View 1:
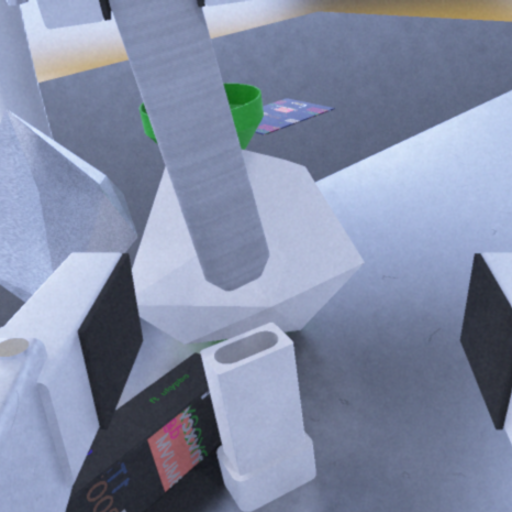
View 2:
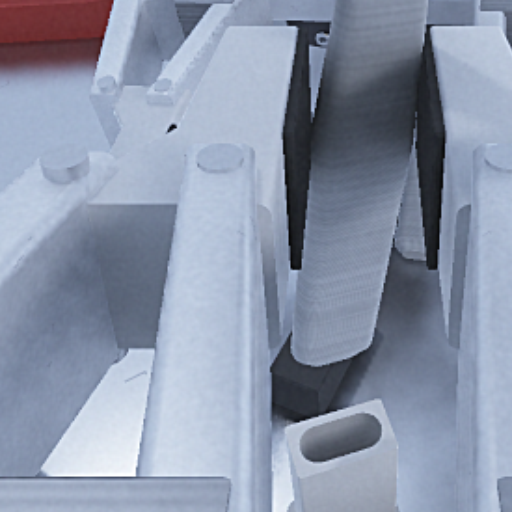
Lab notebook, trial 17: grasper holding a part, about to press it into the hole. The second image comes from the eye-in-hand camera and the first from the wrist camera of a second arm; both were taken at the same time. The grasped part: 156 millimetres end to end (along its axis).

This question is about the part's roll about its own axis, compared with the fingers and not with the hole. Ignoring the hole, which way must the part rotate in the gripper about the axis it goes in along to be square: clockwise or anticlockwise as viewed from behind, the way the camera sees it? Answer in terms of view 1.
clockwise
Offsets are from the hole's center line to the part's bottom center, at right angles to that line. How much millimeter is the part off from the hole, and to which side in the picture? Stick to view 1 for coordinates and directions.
2 mm to the right
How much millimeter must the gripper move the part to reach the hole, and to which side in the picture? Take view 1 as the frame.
2 mm to the left
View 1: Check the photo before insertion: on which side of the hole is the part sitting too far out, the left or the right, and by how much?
The right, 2 mm
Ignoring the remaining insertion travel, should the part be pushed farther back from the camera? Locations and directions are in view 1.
Yes.
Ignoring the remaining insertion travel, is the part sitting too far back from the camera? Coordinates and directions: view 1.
No.
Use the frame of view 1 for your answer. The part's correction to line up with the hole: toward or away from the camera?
Away
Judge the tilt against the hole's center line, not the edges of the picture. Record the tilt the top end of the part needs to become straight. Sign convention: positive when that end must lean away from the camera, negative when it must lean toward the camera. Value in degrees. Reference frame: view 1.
-4°
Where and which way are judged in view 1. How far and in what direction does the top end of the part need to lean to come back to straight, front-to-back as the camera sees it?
4° toward the camera
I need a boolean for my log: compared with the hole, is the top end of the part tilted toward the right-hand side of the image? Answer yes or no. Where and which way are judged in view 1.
no
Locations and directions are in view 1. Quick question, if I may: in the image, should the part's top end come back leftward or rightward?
It should come back 7° rightward.
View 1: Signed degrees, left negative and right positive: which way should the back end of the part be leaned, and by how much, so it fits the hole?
+7°
